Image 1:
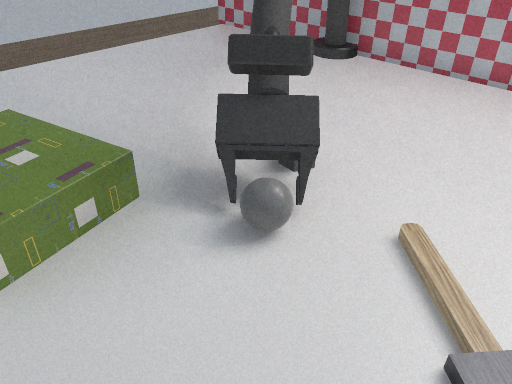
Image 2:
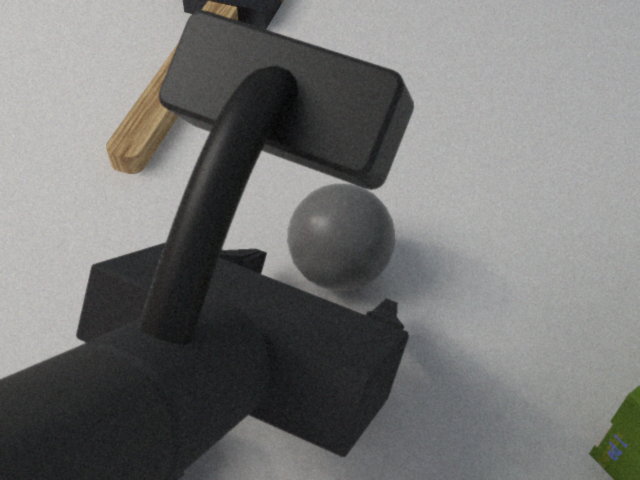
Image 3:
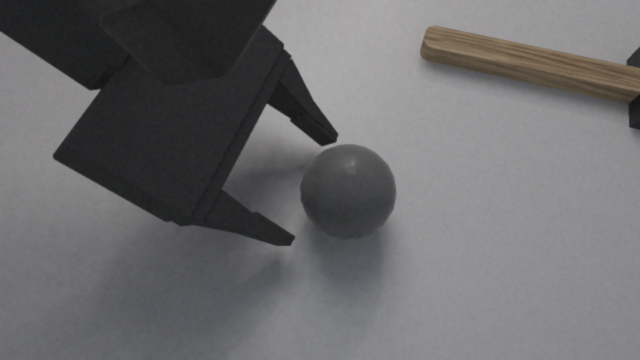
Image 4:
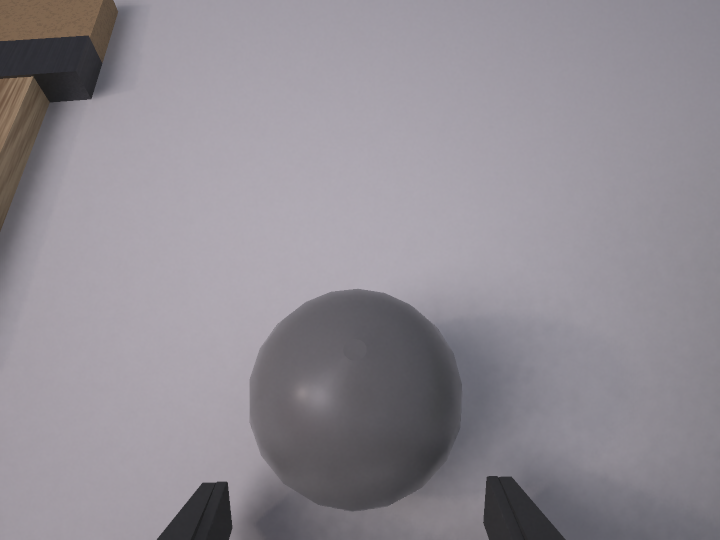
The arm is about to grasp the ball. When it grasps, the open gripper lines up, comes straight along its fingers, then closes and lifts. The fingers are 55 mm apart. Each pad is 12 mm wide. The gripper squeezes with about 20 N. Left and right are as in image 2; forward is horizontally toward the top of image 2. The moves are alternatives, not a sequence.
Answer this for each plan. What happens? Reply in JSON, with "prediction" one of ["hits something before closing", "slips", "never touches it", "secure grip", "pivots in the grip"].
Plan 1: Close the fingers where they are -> {"prediction": "slips"}
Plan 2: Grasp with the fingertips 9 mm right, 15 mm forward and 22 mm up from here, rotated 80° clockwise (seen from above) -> {"prediction": "secure grip"}
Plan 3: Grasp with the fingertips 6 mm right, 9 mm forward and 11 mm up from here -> {"prediction": "secure grip"}
